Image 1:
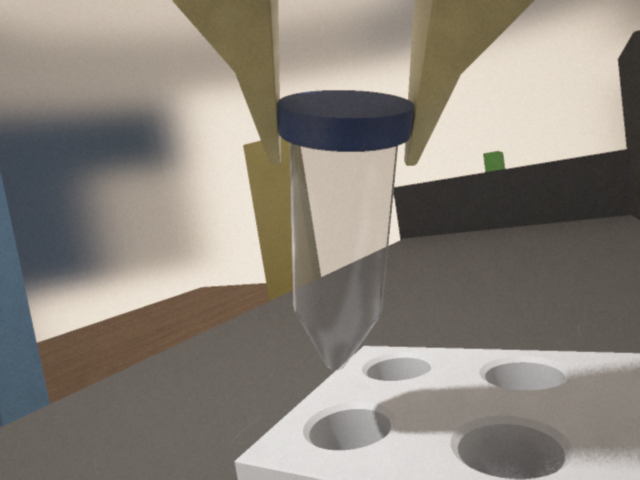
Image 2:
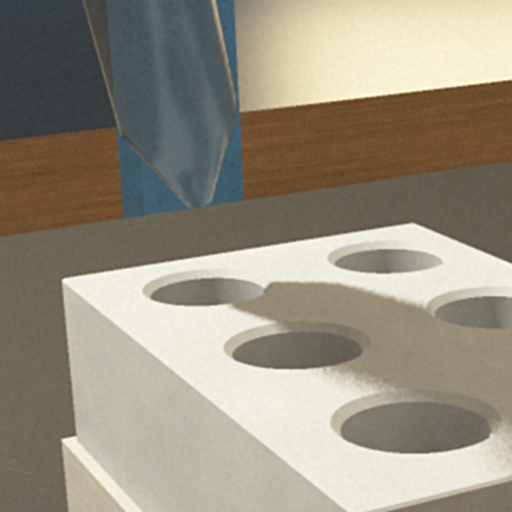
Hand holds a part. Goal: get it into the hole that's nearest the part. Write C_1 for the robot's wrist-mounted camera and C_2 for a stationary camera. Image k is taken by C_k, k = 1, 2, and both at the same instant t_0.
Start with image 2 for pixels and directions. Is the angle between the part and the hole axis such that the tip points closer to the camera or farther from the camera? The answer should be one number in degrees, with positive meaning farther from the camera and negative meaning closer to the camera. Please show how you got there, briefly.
If it were straight, the part would be seen about 77° from end-on
It's seen about 53° from end-on
Its back end leans 77 - 53 = 24° closer to the camera, so its tip points farther from the camera
So: 24
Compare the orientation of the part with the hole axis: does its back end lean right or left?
left
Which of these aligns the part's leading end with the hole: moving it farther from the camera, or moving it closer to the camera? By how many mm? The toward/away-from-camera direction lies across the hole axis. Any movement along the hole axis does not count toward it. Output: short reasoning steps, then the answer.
Image 2: tip at (198, 199), hole at (207, 286)
Image 1: tip at (335, 362), hole at (348, 423)
Let g be the gap along the axis, d the offset away from image 2's camera, and s the offset to the right in image 2
s ≈ -1.0 mm
In image 2 it looks 22.2 mm out along the axis: 0.96 g + 0.28 d = 22.2
In image 1 it looks -1.3 mm across the axis (right is positive): -0.63 d + 0.78 s = -1.3
Solving: g = 22.9 mm, d = 0.8 mm
So: closer, 0.8 mm
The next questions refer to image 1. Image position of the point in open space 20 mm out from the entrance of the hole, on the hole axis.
(340, 370)
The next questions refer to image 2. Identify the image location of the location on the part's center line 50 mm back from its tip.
(156, 28)
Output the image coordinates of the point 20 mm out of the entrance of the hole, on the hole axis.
(202, 210)
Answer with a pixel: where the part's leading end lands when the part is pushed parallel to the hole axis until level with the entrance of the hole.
(203, 286)
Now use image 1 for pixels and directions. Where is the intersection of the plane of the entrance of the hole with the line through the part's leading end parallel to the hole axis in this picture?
(345, 424)
